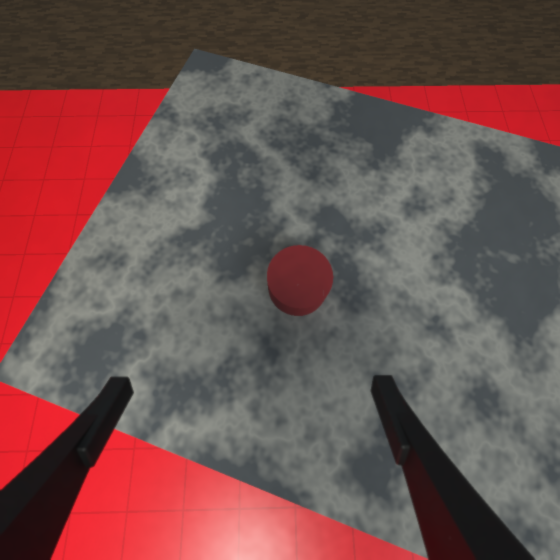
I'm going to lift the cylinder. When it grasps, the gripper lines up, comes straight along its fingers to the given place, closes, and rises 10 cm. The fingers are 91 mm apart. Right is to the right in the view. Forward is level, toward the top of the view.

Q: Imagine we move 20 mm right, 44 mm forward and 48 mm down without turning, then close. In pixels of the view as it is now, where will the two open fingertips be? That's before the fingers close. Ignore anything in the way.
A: (216, 300) and (373, 299)

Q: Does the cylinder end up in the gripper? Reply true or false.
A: false

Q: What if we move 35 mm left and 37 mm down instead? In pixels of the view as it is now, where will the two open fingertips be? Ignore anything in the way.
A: (97, 381) and (280, 380)

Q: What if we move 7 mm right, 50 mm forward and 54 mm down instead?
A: (198, 293) and (347, 292)

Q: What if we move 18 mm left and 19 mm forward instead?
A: (94, 333) and (322, 332)

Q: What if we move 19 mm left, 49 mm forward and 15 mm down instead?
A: (124, 274) and (313, 273)
